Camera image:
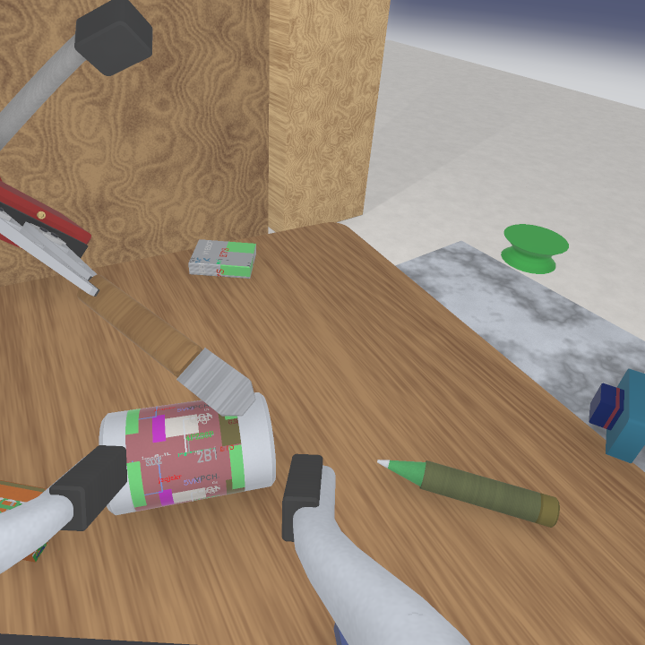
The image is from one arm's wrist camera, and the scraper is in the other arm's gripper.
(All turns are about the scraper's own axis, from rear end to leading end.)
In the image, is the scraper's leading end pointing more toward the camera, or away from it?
toward
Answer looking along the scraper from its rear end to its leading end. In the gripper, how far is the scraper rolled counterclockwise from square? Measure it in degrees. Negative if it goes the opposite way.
17
